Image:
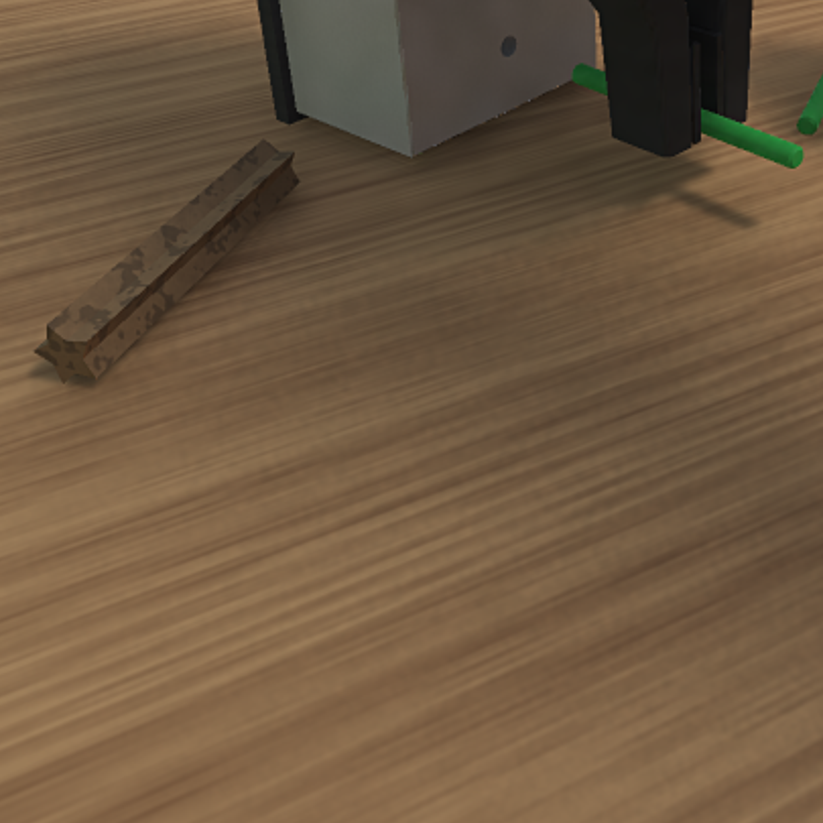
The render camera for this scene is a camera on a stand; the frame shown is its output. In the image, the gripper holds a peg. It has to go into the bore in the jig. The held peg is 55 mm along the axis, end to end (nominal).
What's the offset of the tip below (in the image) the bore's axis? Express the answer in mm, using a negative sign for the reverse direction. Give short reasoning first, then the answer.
Tip at (577, 72), bore at (508, 46)
Gap along the axis ≈ 17.8 mm
Pushed straight in, it lands at (513, 52)
Its miss has a component of 5.0 px toward the bottom of the picture
Scale that way ≈ 4.86 px/mm
Offset = 5.0 / 4.86 = 1.0 mm
Answer: 1.0
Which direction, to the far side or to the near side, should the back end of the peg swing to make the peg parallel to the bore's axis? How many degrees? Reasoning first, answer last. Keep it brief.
Tip at (577, 72)
50 mm back along its center line: (773, 148)
If it were straight, that would be at (790, 138)
The difference has a component of 11.6 px to the near side
At about 2.76 px/mm, that's 11.6 / 2.76 = 4.2 mm
Its back end leans asin(4.2 / 50) = 5° that way, so its tip points to the far side
Answer: far side, 5 deg
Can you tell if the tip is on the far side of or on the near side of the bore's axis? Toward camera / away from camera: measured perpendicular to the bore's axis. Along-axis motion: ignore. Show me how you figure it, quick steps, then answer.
Tip at (577, 72), bore at (508, 46)
Gap along the axis ≈ 17.8 mm
Pushed straight in, it lands at (513, 52)
Its miss has a component of 6.1 px to the far side
Scale that way ≈ 3.24 px/mm
Offset = 6.1 / 3.24 = 1.9 mm
Answer: far side
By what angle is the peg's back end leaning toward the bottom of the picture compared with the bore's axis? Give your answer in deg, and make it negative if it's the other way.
3
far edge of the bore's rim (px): (515, 48)
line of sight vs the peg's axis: 47 deg
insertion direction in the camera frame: [-0.77, -0.28, 0.57]
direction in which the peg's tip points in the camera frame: [-0.70, -0.31, 0.64]
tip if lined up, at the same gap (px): (573, 66)
